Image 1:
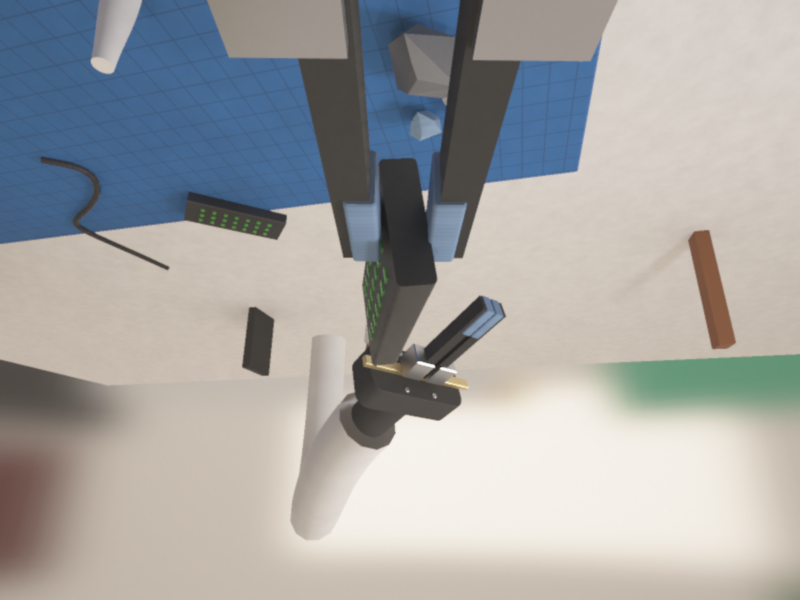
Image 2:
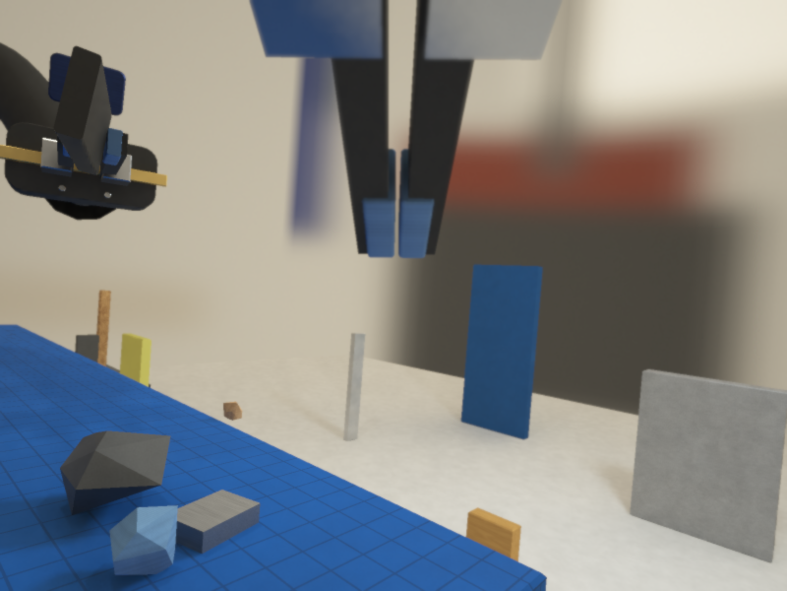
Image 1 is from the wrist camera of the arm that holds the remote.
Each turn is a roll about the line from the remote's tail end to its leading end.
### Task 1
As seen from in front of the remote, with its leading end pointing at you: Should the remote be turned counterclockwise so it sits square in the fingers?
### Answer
yes
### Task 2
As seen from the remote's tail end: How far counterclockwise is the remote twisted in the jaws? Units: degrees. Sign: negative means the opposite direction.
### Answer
8.3
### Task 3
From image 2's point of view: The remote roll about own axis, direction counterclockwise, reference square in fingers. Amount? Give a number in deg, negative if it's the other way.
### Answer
-8.3
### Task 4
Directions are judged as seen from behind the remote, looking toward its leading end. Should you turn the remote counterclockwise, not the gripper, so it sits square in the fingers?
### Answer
no
